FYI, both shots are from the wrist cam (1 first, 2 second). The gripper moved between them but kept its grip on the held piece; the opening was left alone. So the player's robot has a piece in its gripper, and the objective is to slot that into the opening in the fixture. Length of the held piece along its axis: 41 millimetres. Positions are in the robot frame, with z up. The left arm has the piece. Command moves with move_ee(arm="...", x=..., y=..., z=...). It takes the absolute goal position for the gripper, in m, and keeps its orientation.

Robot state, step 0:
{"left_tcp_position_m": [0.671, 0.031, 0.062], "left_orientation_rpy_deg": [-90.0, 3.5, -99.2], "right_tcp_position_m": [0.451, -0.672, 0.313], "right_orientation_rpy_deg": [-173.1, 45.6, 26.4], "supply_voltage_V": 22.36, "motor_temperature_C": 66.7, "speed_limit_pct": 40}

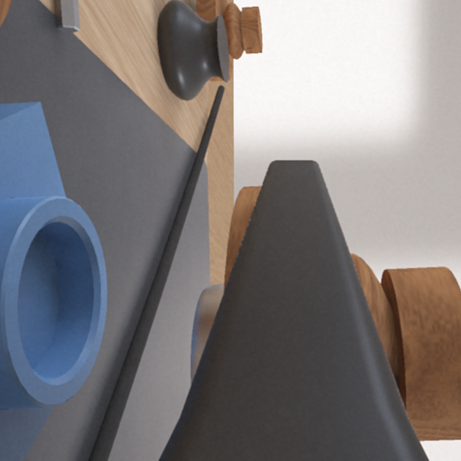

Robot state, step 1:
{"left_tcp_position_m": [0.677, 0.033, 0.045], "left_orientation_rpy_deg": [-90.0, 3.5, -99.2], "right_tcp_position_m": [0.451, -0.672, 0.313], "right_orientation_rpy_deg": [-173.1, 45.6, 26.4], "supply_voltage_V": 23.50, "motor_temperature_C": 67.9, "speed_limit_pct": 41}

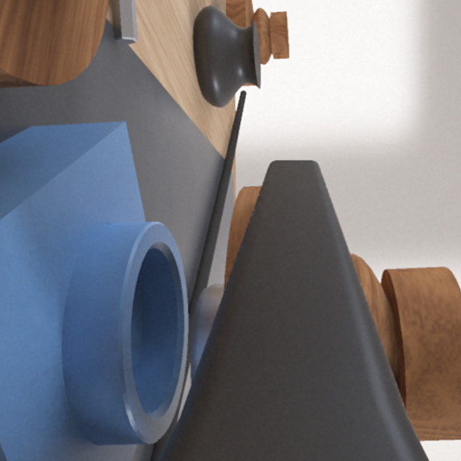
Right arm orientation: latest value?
[-173.1, 45.6, 26.4]

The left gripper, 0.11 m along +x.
move_ee(arm="left", x=0.787, y=0.033, z=0.045)

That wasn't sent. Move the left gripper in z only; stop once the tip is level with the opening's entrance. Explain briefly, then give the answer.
Now at [0.677, 0.033, 0.045]
Move by [0.000, 0.000, -0.007]
x: 0.677 + 0.000 = 0.677
y: 0.033 + 0.000 = 0.033
z: 0.045 - 0.007 = 0.038
=> move_ee(arm="left", x=0.677, y=0.033, z=0.038)
